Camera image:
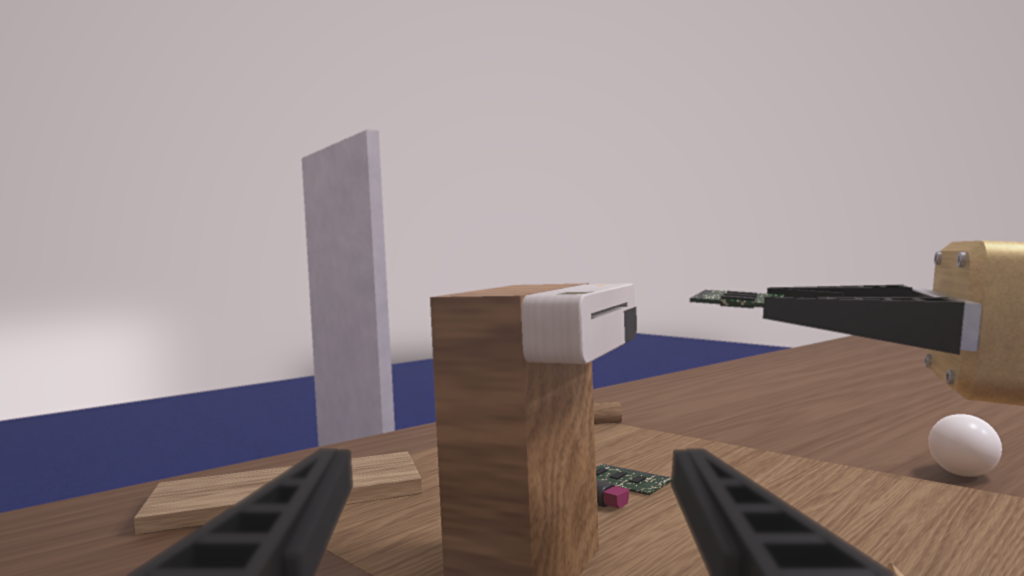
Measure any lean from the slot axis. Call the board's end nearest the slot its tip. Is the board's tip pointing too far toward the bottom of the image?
No
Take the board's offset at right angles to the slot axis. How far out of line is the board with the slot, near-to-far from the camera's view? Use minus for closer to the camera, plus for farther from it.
+2.4 mm
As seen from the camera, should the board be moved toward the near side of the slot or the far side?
near
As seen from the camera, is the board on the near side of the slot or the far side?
far
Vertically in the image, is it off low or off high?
High
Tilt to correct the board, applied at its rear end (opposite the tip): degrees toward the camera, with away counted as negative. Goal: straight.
3°
